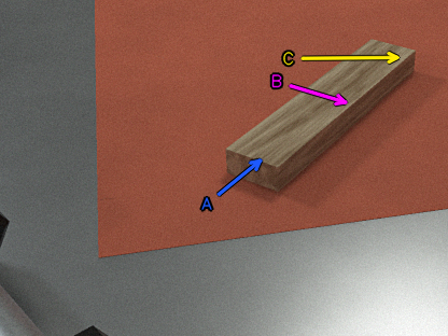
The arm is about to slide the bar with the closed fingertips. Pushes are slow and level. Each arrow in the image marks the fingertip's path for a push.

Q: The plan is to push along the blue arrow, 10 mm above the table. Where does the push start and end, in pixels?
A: From [218, 194] to [260, 160]

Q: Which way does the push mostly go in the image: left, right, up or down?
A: right

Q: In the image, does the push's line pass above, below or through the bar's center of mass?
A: Through it

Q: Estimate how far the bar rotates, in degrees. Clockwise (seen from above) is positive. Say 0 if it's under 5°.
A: 0
